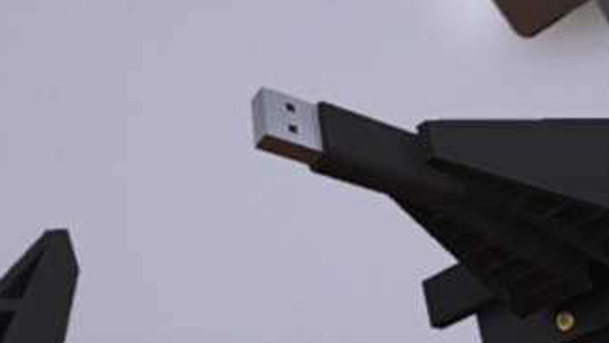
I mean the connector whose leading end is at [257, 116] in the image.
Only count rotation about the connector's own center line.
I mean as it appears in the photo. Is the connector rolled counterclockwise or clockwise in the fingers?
counterclockwise
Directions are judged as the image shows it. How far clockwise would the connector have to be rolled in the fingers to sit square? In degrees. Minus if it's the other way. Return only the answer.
+7
